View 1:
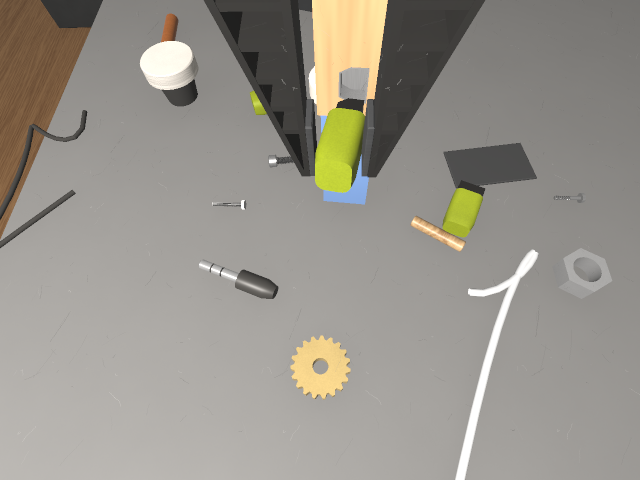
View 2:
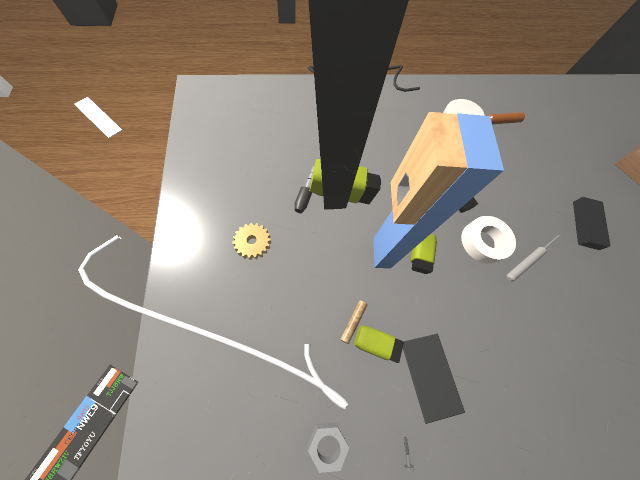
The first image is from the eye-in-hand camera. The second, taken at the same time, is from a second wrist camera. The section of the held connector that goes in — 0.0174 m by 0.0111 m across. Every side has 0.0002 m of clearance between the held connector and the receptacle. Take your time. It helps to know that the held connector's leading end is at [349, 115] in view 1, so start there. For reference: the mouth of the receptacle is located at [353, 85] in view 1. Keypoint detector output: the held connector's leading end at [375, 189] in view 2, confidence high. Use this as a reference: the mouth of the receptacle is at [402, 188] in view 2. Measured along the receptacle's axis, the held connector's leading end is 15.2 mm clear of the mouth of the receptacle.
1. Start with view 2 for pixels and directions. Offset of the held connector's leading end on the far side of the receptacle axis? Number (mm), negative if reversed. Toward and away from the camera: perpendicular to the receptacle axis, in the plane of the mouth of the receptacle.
2
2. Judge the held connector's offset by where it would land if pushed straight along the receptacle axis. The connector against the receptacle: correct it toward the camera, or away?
toward the camera
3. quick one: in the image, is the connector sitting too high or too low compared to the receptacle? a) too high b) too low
b
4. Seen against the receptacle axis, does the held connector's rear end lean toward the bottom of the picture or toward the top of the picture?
up
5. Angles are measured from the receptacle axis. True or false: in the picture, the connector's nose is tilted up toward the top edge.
False
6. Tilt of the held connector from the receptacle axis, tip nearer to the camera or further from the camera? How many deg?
further, 2 degrees
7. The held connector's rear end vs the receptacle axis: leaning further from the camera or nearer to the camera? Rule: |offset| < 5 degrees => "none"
none
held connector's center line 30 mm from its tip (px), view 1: [336, 164]
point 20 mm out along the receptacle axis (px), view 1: [349, 119]
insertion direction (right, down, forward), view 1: [0.12, -0.88, 0.45]
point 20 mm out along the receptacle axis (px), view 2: [368, 186]
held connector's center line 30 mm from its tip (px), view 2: [324, 178]
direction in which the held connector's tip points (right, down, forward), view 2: [0.98, 0.19, 0.12]
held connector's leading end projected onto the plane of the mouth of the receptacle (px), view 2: [401, 190]
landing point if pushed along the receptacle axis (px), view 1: [352, 90]
